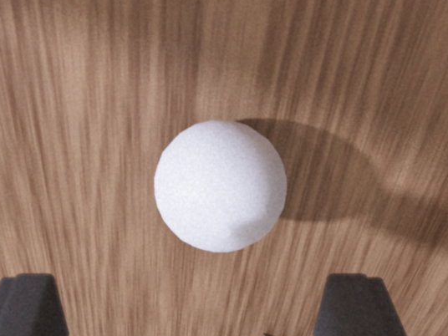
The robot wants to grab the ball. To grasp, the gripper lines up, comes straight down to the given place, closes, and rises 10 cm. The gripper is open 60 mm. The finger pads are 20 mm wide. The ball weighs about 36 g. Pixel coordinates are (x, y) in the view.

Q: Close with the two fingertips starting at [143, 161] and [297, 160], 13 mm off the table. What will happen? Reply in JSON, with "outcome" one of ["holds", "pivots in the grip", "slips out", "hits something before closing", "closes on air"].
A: {"outcome": "holds"}
